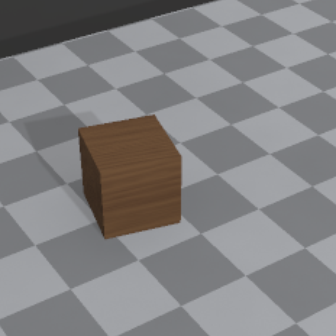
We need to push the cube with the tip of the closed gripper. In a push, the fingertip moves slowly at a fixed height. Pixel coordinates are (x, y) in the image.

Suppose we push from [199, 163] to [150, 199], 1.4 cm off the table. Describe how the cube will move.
It slides, and turns clockwise by about 30° (seen from above).
